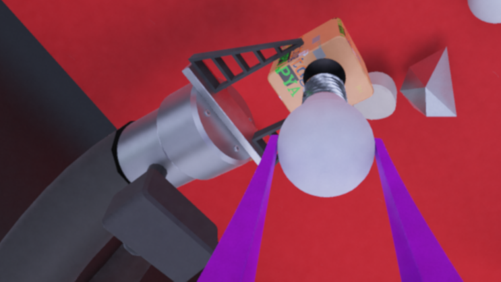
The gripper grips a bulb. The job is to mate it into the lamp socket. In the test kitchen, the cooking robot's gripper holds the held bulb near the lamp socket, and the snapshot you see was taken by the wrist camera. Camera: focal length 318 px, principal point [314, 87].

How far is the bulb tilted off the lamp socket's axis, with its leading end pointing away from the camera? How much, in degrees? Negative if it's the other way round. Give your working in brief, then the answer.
If it were straight, the bulb would be seen about 26° from end-on
It's seen about 26° from end-on
Its back end leans 26 - 26 = 0°
Answer: 0
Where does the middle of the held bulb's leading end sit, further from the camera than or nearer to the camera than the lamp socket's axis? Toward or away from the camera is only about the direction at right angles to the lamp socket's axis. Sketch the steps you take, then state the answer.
Leading end at [324, 92], lamp socket at [324, 78]
Gap along the axis ≈ 10.2 mm
Pushed straight in, it lands at [324, 84]
Its miss has a component of 6.5 px further from the camera
Scale that way ≈ 1.48 px/mm
Offset = 6.5 / 1.48 = 4.4 mm
Answer: Further
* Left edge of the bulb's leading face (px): [304, 92]
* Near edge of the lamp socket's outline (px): [323, 58]
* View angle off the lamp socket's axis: 24°
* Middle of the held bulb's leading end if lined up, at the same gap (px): [324, 85]
